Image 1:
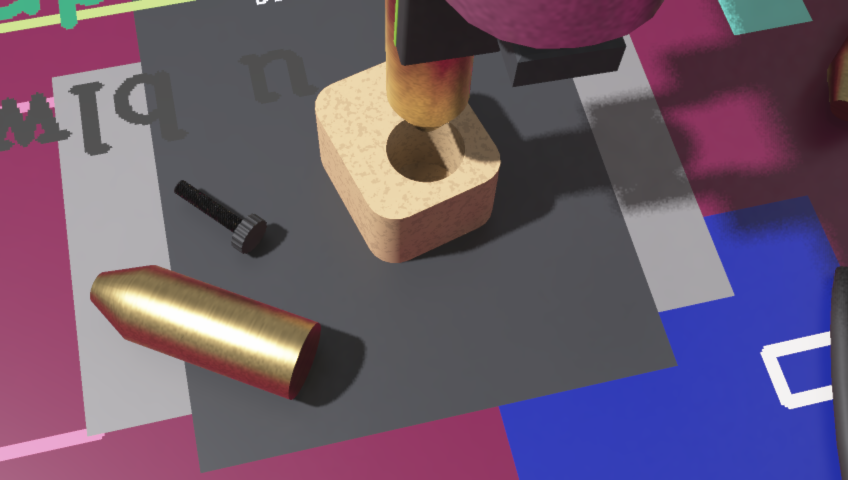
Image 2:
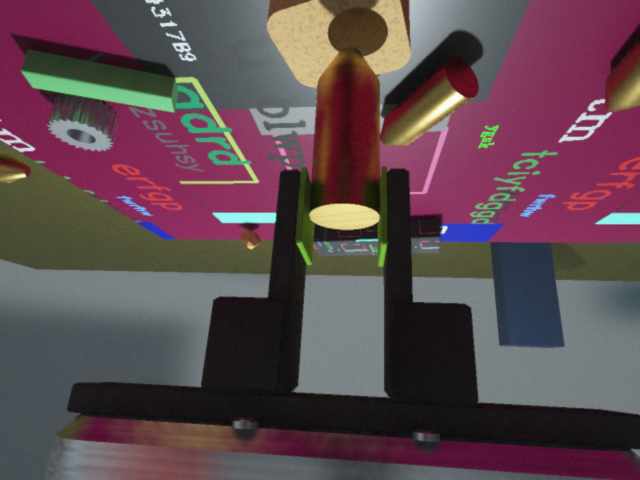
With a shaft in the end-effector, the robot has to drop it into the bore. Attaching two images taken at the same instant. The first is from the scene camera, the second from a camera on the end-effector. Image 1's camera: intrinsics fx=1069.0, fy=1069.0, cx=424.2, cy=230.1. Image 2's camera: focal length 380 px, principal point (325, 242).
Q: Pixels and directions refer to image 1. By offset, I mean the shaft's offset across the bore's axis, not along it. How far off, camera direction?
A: 2.3 mm too far from the camera.
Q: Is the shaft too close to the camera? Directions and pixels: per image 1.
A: No.
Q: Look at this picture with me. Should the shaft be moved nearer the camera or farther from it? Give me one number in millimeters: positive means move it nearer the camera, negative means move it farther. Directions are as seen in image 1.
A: +2.3 mm
